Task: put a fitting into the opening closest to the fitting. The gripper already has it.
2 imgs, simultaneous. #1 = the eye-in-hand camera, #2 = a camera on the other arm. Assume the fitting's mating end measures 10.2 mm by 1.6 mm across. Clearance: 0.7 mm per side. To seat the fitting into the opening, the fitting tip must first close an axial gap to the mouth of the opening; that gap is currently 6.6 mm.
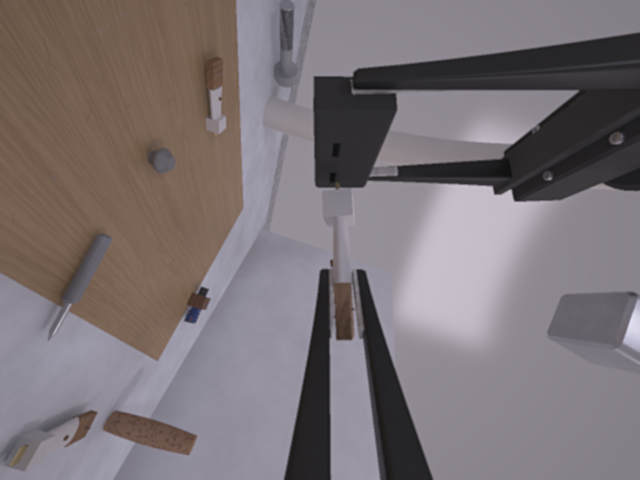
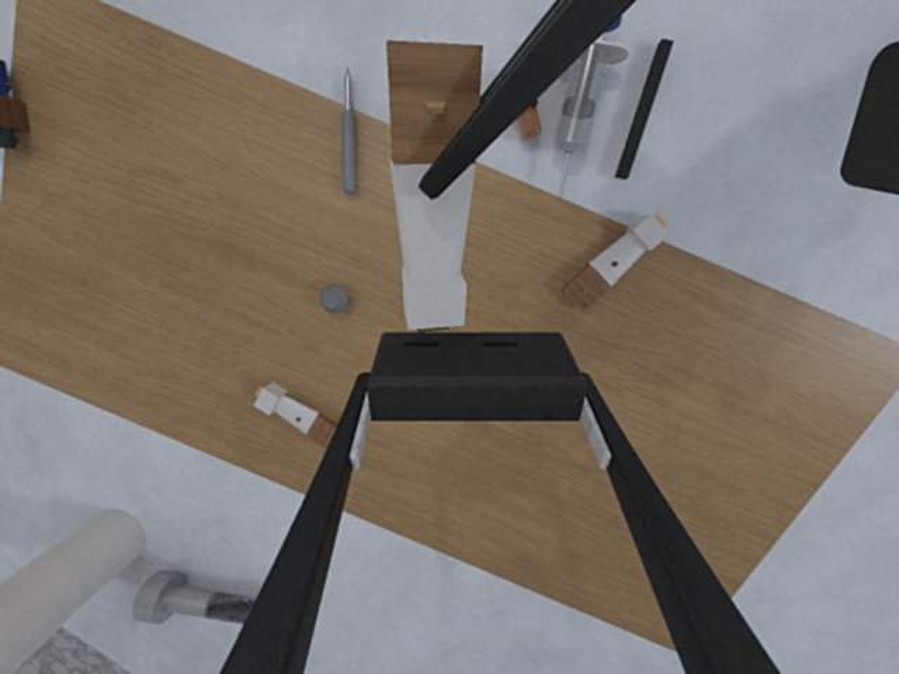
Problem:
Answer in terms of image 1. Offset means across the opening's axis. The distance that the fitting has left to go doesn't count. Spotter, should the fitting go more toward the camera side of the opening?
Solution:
No
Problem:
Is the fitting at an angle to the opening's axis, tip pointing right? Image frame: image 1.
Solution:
no
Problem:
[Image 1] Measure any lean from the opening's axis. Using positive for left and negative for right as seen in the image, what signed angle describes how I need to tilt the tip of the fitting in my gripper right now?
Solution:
-2°
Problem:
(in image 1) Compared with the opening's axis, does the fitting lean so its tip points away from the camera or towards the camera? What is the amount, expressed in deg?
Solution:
away, 1°
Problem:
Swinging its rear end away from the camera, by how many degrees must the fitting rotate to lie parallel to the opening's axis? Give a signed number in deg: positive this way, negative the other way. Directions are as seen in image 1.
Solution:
1
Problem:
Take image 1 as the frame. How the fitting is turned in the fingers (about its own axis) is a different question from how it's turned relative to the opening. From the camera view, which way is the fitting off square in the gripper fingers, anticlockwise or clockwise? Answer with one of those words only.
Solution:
anticlockwise
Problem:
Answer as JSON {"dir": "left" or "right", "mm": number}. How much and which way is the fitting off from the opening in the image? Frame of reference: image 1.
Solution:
{"dir": "right", "mm": 2.7}
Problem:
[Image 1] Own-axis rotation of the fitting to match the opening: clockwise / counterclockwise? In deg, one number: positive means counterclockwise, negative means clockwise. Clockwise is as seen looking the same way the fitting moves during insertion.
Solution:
-11
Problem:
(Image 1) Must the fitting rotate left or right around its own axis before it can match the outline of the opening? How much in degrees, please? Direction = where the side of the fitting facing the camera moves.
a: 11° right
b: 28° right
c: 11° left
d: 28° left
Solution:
a
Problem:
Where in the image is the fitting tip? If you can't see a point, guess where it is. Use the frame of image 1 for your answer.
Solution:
x=337, y=186
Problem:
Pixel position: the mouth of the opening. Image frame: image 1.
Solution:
x=332, y=178
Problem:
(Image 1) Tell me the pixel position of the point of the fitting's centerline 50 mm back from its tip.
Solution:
x=343, y=286
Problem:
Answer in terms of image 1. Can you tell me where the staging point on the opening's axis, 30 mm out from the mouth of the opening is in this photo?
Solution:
x=333, y=233
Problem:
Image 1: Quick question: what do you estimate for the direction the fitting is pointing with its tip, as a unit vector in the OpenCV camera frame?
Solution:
[-0.03, -0.97, 0.25]
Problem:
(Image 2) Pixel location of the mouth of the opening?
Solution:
x=421, y=343
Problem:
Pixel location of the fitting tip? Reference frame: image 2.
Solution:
x=432, y=329
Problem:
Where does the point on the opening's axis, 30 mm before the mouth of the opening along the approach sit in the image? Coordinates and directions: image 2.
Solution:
x=417, y=256
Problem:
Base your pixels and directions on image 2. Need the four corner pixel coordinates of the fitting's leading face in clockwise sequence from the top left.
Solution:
x=417, y=329, x=447, y=327, x=448, y=329, x=418, y=332
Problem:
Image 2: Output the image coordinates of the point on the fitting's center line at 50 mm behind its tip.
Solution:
x=433, y=158
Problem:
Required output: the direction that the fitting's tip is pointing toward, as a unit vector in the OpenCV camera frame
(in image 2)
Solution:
[-0.03, 0.84, 0.55]
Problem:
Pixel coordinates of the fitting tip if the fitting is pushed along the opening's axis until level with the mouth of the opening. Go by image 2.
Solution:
x=433, y=347
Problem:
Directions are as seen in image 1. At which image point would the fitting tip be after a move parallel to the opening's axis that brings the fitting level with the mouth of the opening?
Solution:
x=337, y=174
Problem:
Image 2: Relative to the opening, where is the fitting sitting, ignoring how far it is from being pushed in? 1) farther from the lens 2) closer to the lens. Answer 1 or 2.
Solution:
2
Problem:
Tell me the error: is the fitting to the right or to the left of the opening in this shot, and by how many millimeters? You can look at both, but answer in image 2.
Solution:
To the right, 4.0 millimeters
